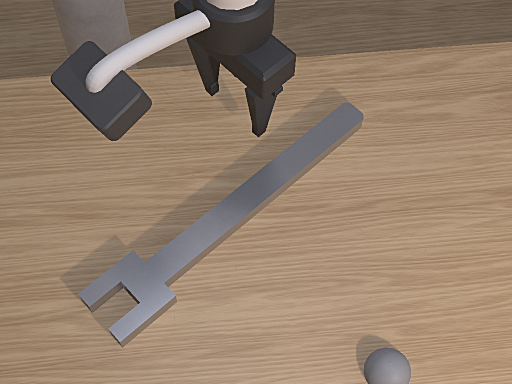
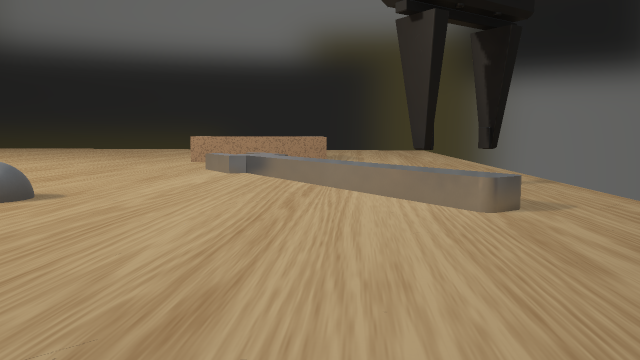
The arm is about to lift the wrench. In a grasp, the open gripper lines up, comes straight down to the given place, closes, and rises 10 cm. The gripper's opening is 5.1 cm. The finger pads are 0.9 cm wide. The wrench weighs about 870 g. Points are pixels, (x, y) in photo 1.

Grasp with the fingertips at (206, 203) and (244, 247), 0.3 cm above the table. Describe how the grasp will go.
It's held firmly, and lifts cleanly.
